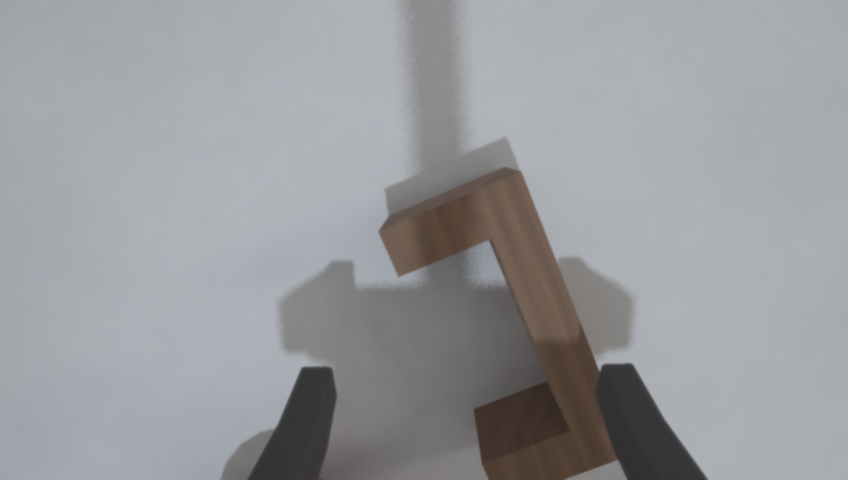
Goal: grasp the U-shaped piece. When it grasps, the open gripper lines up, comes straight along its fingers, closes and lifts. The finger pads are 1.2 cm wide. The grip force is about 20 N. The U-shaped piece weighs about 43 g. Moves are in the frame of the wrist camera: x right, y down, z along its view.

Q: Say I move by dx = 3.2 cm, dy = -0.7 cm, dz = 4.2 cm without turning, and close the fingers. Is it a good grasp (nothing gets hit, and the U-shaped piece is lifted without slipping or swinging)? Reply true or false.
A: true
